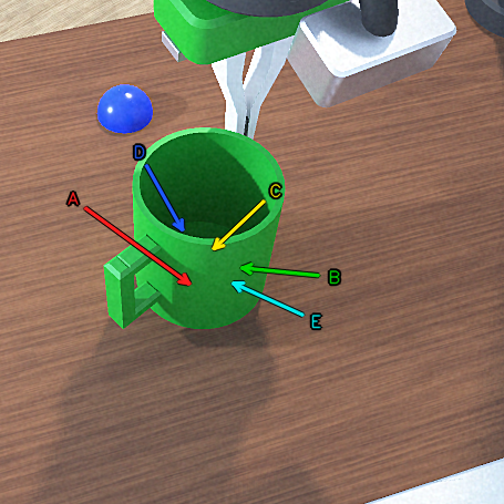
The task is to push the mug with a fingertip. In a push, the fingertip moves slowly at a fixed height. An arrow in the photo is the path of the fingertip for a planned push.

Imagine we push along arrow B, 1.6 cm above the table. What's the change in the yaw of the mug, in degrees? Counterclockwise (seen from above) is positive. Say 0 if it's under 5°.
0
